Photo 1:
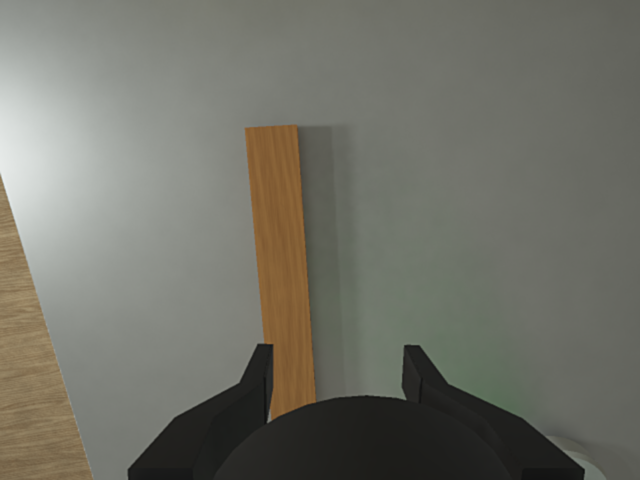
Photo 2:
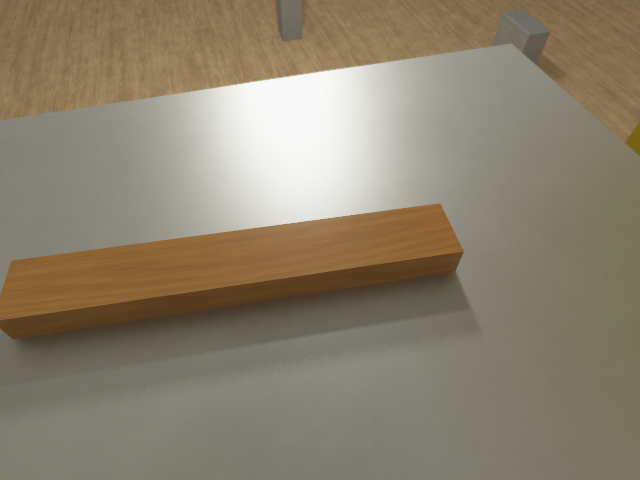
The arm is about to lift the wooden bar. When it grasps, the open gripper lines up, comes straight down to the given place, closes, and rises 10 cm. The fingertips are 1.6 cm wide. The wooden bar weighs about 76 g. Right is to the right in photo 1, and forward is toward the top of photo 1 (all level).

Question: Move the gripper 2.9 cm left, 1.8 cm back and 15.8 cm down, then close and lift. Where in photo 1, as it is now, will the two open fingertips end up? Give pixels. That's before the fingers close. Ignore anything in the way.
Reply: [253, 283] and [315, 284]

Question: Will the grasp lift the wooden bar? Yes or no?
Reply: Yes

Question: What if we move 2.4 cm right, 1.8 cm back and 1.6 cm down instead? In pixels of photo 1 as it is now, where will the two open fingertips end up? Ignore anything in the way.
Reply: [339, 387] and [452, 388]

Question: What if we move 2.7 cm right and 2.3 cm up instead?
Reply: [357, 402] and [508, 402]

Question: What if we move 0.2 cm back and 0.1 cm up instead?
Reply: [273, 372] and [403, 373]

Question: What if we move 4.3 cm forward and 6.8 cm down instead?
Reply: [284, 216] and [376, 217]
